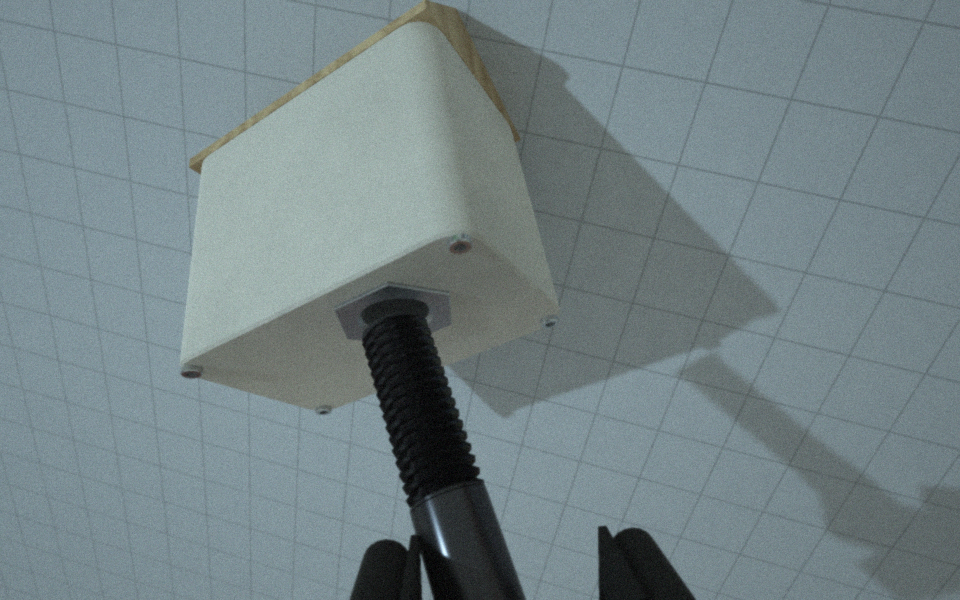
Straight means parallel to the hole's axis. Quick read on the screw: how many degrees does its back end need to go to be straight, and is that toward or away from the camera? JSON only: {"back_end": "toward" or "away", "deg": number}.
{"back_end": "away", "deg": 3}
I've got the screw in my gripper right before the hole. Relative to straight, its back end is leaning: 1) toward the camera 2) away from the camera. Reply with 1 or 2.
1
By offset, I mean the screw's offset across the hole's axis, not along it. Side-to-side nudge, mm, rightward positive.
1 mm
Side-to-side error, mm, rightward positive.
-1 mm
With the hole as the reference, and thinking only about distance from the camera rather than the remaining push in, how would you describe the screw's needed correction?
Further from the camera
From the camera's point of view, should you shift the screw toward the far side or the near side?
The far side
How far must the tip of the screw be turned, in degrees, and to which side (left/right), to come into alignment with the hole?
10 degrees, right
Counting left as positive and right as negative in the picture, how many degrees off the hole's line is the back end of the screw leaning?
-10°
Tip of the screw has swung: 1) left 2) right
1
